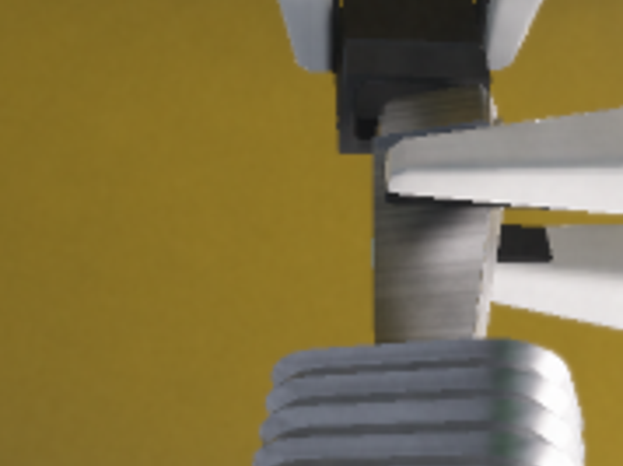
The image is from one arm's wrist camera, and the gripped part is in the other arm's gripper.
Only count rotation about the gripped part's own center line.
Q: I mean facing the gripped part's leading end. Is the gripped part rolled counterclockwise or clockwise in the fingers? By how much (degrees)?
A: 24° clockwise
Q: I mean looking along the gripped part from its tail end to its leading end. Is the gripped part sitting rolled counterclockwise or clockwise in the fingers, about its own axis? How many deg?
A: 24° counterclockwise
